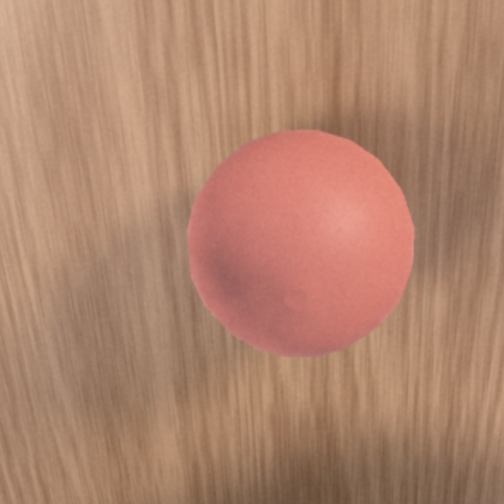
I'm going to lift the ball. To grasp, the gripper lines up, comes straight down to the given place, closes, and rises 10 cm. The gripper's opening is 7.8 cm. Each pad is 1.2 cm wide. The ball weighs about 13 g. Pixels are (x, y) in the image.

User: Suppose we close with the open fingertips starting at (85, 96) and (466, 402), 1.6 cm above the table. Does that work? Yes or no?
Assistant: Yes
